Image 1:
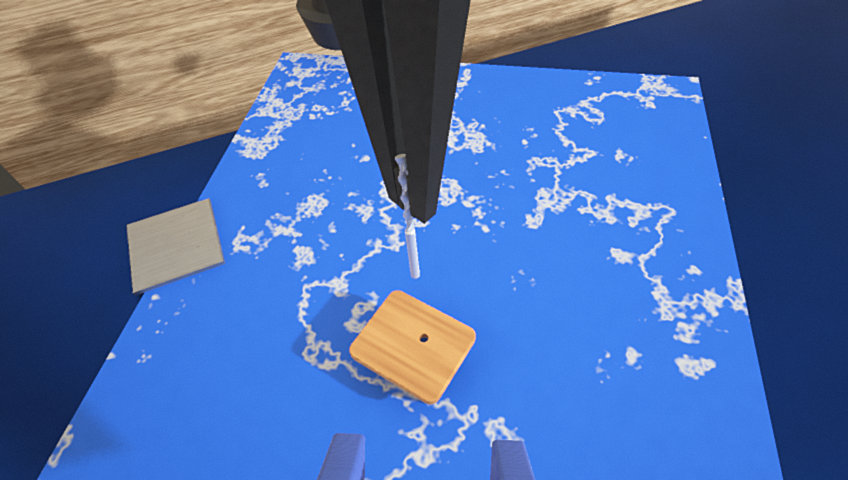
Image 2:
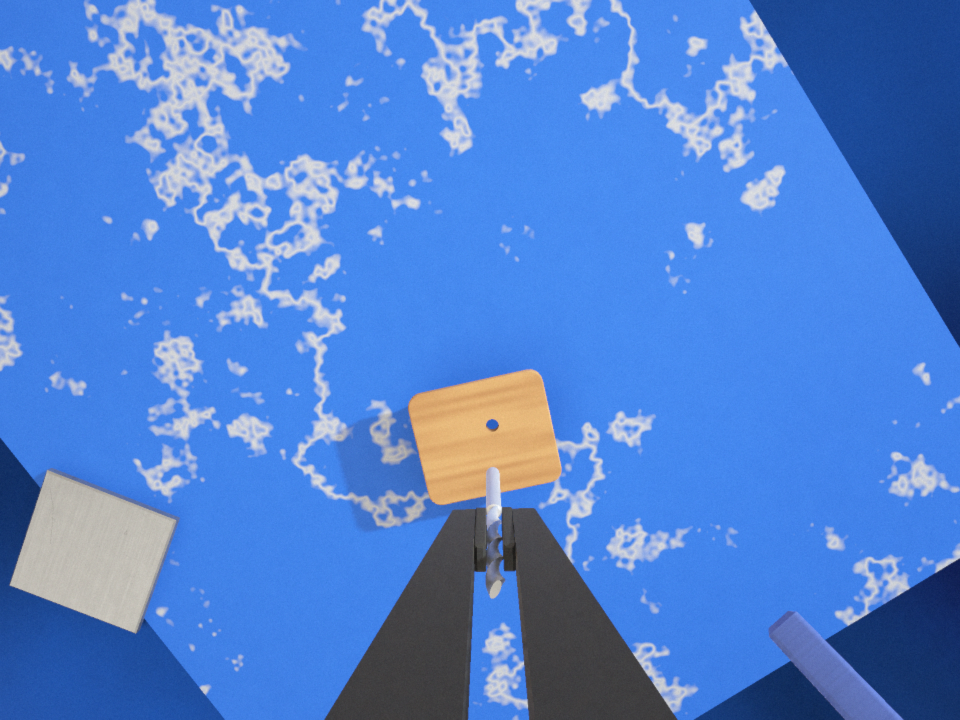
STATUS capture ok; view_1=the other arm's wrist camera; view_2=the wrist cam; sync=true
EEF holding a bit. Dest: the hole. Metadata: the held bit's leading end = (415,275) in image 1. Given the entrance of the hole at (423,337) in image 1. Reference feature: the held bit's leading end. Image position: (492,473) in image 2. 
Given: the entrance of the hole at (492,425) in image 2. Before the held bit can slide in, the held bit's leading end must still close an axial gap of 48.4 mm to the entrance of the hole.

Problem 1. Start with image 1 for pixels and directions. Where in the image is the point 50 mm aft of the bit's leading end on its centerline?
(402,174)
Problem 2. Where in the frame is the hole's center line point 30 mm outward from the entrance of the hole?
(419,302)
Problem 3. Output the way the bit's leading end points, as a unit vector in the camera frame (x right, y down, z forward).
[0.05, 0.60, 0.80]
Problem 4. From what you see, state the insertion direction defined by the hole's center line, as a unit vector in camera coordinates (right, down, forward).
[0.05, 0.60, 0.80]
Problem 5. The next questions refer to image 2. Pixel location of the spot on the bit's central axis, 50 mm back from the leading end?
(495,569)
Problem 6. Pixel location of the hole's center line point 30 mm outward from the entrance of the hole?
(493,451)
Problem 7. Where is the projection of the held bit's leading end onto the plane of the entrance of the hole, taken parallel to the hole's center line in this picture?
(491,426)
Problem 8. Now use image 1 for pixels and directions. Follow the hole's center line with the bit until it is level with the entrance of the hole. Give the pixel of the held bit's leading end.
(423,337)
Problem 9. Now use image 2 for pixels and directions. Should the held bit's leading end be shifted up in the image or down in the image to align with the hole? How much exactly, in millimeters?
up, 0.2 mm
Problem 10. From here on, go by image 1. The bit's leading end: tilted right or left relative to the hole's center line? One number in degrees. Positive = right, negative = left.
0
